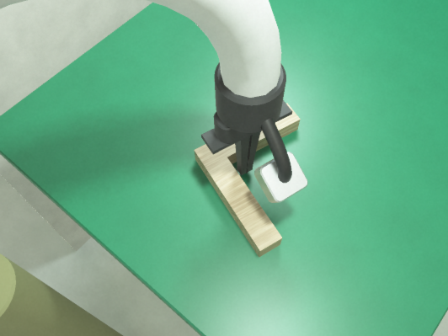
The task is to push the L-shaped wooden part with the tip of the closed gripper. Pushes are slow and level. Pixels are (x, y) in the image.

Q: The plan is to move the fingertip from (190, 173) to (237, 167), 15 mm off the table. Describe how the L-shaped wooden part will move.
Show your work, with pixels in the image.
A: In the image, it goes mostly right.
The center of mass is at (245, 169).
The push's line passes through the center of mass.
Pushing right, through the center of mass, slides it with almost no turn.
Answer: It slides along with almost no turn.
